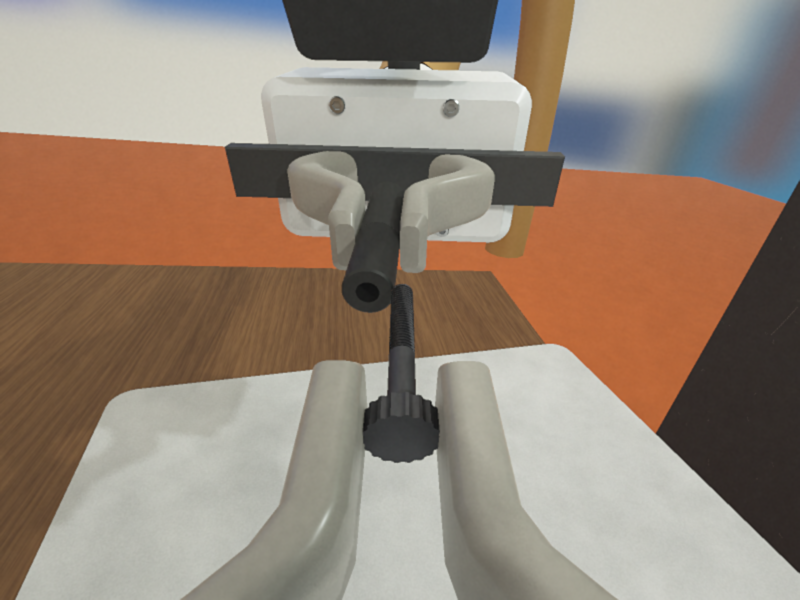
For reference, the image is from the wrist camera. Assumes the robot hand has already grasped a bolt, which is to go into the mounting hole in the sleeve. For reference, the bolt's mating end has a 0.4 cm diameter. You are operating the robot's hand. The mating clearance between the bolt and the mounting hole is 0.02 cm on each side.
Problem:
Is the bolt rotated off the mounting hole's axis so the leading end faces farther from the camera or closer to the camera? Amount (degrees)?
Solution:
Closer, 1°
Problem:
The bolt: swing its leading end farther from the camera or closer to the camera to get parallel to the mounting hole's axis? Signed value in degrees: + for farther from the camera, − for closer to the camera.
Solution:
1
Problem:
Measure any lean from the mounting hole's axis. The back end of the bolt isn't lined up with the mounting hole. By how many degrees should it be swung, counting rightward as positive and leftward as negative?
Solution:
-3°
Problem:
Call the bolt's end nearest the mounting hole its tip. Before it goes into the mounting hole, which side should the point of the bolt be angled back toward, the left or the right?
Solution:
It should be angled back toward the right.
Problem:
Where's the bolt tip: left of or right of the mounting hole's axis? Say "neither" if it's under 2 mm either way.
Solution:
Right
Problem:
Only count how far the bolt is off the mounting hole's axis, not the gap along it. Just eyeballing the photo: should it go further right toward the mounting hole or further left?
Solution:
It should go further left.
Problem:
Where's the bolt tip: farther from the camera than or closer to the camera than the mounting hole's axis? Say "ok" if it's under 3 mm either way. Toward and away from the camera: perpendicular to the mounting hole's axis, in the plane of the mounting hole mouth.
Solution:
ok
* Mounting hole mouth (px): (367, 292)
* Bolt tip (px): (402, 292)
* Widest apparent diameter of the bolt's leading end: 22 px
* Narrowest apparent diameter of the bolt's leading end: 18 px
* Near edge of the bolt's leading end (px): (403, 283)
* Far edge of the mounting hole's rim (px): (366, 302)
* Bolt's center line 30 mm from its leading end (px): (401, 435)
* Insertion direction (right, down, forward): [0.04, -0.58, 0.81]
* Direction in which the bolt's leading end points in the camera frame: [0.00, -0.60, 0.80]
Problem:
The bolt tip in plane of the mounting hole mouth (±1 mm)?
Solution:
Yes
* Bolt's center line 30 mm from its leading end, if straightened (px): (389, 430)
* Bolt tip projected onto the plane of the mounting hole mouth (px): (402, 290)
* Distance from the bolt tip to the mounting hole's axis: 6.4 mm
